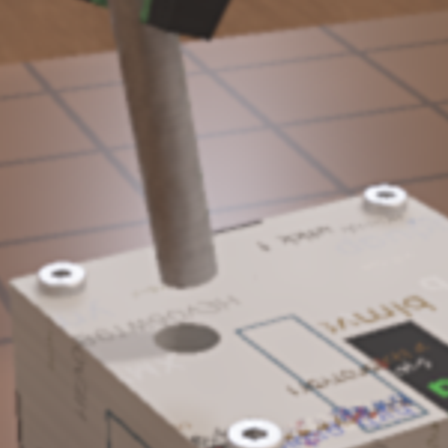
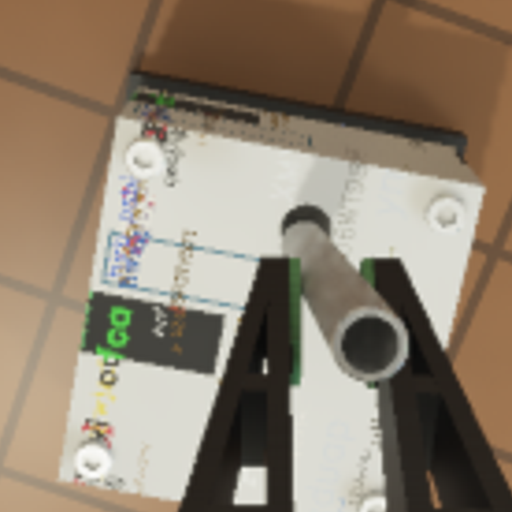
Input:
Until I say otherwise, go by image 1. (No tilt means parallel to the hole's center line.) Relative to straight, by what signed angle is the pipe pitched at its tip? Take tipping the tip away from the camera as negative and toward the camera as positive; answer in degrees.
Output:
-3°
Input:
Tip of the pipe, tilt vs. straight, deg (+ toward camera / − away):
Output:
-3°
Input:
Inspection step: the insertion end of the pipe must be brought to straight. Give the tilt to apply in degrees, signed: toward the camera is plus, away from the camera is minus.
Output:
3°
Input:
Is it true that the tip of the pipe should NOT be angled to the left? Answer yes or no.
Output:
no
